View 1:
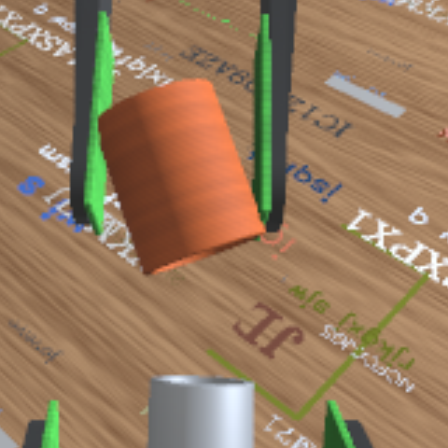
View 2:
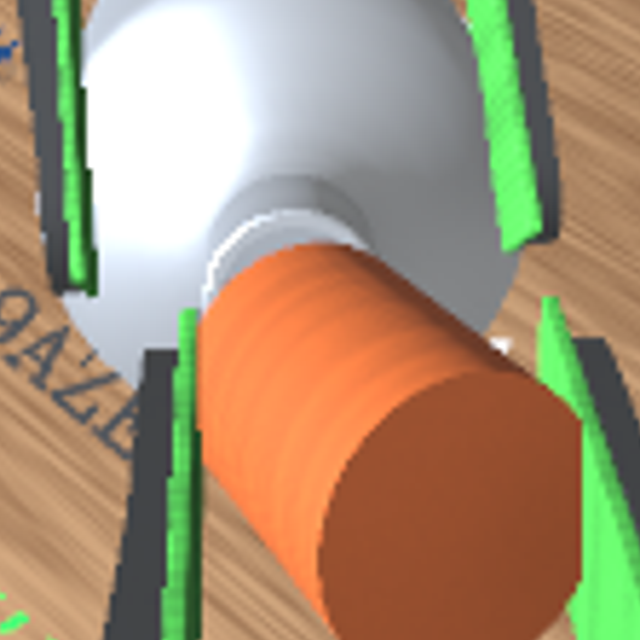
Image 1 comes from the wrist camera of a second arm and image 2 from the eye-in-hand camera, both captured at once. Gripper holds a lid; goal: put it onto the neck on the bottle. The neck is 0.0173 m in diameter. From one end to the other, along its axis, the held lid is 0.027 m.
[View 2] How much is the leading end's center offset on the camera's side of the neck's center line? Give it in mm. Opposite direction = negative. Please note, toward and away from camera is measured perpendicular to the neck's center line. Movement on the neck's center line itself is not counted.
2
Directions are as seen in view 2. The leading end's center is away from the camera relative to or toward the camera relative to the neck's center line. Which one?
Toward
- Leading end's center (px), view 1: [204, 254]
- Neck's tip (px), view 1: [201, 380]
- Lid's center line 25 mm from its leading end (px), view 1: [156, 116]
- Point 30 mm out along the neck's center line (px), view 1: [205, 200]
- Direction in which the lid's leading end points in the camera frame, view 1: [0.32, 0.93, -0.15]
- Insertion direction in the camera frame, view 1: [-0.04, 0.99, -0.15]
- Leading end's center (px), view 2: [304, 370]
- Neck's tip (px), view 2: [295, 299]
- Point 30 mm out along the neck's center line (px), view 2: [311, 455]
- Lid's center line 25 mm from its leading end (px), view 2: [450, 515]
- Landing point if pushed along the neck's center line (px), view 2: [294, 274]
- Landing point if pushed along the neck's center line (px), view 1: [202, 381]
